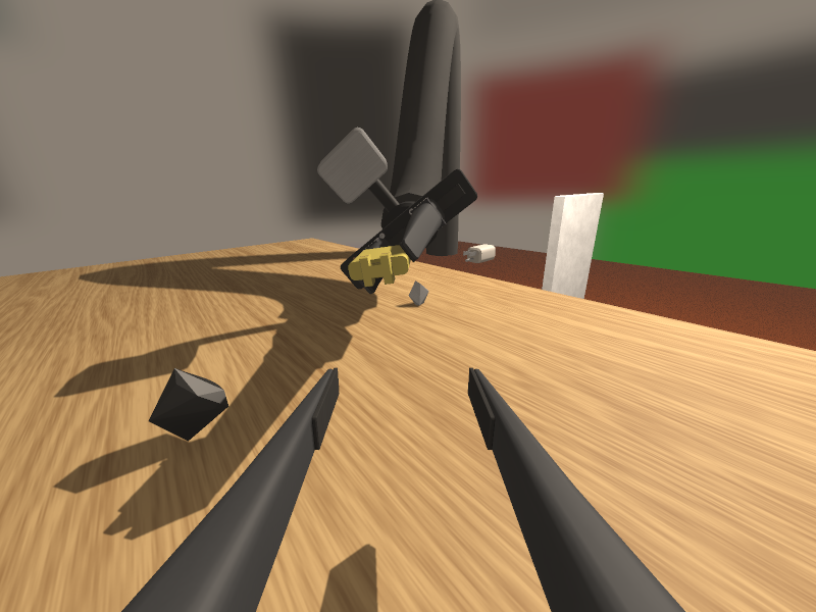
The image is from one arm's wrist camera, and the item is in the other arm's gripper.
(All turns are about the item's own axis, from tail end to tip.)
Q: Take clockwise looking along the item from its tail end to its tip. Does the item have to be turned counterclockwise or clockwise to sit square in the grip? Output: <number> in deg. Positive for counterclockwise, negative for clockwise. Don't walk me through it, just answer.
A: -30
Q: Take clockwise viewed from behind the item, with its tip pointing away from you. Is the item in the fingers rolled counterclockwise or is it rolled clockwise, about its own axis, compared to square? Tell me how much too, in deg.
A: counterclockwise, 30°
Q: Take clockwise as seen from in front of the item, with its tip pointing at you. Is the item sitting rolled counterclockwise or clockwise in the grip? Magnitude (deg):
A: clockwise, 30°
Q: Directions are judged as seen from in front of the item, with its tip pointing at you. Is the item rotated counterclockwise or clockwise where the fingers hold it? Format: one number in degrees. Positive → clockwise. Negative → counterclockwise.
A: 30
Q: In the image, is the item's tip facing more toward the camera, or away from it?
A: toward
